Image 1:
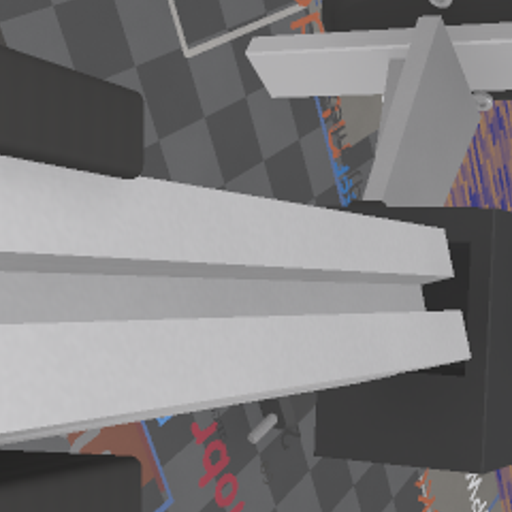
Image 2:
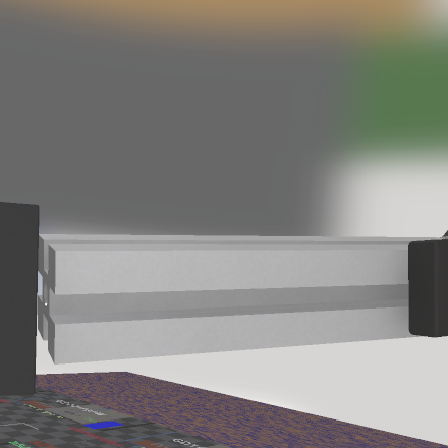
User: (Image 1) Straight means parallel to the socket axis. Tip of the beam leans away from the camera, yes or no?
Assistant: Yes
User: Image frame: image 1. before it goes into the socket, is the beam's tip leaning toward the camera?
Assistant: no
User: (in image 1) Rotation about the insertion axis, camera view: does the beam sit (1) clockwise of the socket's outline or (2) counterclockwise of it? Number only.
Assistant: 2
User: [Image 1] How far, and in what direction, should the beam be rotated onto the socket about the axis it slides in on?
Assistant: 14.9 degrees clockwise
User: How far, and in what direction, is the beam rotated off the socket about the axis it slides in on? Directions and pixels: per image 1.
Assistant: 14.9 degrees counterclockwise
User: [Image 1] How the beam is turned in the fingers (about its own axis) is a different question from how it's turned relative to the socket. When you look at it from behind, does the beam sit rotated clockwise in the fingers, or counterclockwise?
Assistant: counterclockwise
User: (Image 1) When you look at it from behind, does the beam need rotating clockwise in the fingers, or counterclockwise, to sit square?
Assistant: clockwise
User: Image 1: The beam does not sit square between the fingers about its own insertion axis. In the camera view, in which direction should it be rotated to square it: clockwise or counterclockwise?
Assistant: Clockwise
